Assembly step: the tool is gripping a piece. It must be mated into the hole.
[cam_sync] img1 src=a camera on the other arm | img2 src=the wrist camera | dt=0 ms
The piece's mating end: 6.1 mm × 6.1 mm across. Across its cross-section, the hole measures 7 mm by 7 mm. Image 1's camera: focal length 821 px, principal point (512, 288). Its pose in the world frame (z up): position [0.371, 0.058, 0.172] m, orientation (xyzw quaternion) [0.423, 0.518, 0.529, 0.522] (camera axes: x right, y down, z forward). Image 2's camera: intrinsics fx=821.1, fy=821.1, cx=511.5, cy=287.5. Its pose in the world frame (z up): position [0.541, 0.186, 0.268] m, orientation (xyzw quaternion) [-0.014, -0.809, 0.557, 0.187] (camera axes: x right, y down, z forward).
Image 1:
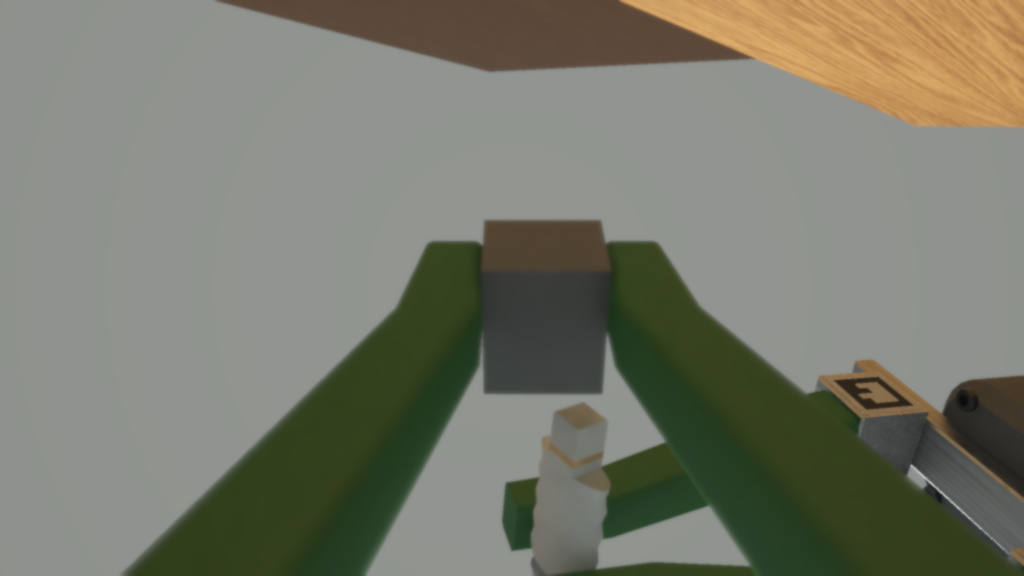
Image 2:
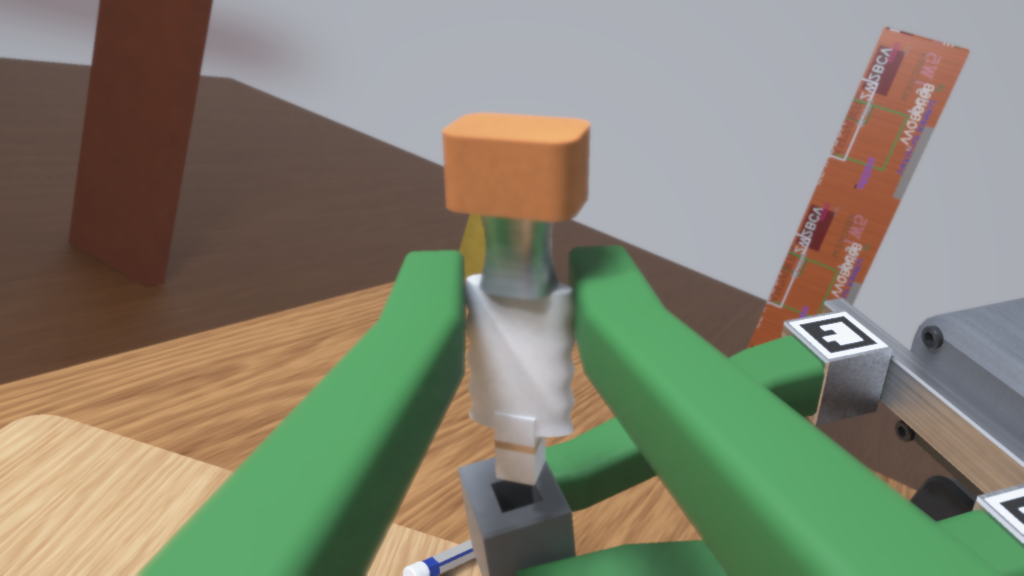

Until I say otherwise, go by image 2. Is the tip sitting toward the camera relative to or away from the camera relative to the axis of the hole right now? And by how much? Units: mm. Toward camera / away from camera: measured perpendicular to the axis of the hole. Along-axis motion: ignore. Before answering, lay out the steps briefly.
Image 2: tip at (521, 470), hole at (516, 492)
Image 1: tip at (580, 415), hole at (551, 367)
Let g be the gap along the axis, d the offset away from image 2's camera, and s the offset to the right in image 2
s ≈ 1.2 mm
In image 2 it looks 3.2 mm out along the axis: 0.7 g + 0.71 d = 3.2
In image 1 it looks 4.9 mm across the axis (right is positive): -0.96 d + 0.26 s = 4.9
Solving: g = 9.4 mm, d = -4.8 mm
=> Toward, 4.8 mm
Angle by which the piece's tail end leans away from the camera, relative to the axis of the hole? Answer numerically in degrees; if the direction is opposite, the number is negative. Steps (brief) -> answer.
If it were straight, the piece would be seen about 46° from end-on
It's seen about 52° from end-on
Its tail end leans 52 - 46 = 6° away from the camera, so its tip points toward the camera
=> 6
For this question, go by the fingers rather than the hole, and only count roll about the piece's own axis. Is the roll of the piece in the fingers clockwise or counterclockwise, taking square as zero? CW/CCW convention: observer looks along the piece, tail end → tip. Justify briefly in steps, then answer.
Across its tip, its midline runs from (502, 466) to (540, 473)
Square in the fingers, that would run from (501, 470) to (540, 469)
So it's rolled about 20° clockwise
=> Clockwise
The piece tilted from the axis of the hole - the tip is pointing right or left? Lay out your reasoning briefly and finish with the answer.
Tip at (521, 470)
50 mm back along its center line: (517, 153)
If it were straight, that would be at (481, 170)
The difference has a component of 38.2 px right
At about 8.03 px/mm, that's 38.2 / 8.03 = 4.8 mm
Its tail end leans asin(4.8 / 50) = 6° that way, so its tip points left
=> Left
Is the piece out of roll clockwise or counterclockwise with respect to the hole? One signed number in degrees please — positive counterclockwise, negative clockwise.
-34
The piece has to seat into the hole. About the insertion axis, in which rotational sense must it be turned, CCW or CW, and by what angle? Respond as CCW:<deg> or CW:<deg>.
CCW:34
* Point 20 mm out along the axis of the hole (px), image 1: (548, 465)
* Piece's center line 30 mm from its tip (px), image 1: (561, 562)
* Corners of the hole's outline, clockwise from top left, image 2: (490, 483), (529, 472), (543, 500), (502, 513)
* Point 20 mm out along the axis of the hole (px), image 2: (503, 397)
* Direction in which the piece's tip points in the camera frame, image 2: [0.01, 0.90, 0.43]
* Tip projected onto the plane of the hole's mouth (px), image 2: (526, 512)
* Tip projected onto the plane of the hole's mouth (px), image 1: (583, 367)
